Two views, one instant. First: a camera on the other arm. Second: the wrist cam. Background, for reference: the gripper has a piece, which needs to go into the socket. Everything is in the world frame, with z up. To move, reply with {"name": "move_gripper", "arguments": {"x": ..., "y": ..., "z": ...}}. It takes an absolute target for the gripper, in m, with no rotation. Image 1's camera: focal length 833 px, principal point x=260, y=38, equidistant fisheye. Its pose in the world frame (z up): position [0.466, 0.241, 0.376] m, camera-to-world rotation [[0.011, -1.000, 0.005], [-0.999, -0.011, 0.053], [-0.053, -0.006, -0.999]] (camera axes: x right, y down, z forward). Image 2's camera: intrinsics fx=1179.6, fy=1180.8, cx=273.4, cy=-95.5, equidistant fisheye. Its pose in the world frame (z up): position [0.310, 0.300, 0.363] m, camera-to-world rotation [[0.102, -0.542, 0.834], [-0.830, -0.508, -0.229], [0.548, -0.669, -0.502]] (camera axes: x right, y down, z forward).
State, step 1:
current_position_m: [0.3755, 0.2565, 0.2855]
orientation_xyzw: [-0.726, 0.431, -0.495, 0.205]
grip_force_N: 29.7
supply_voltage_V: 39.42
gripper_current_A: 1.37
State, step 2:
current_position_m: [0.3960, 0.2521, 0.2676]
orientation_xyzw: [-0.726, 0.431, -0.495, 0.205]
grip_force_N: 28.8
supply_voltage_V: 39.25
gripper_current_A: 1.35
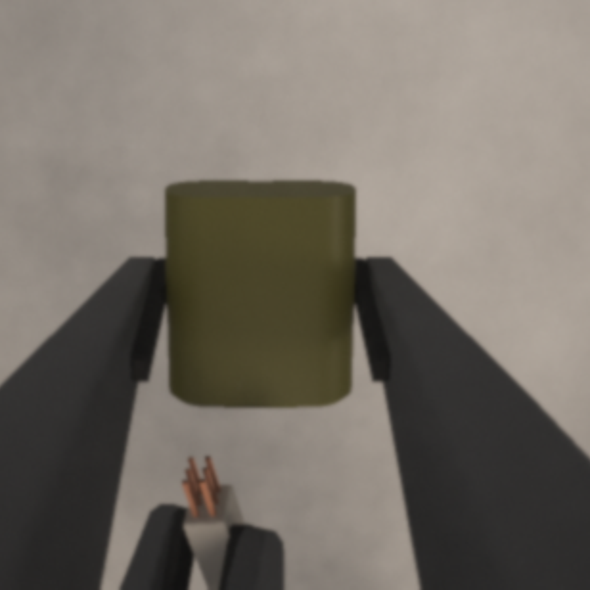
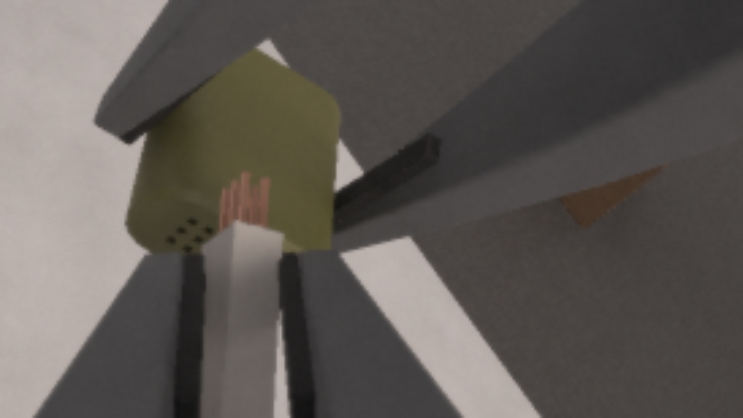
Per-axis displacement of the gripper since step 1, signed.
[0.0205, -0.0044, -0.0179]

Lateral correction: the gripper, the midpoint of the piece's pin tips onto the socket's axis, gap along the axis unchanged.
{"name": "move_gripper", "arguments": {"x": 0.3960, "y": 0.2502, "z": 0.2498}}

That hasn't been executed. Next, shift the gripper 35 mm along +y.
{"name": "move_gripper", "arguments": {"x": 0.3960, "y": 0.2871, "z": 0.2676}}
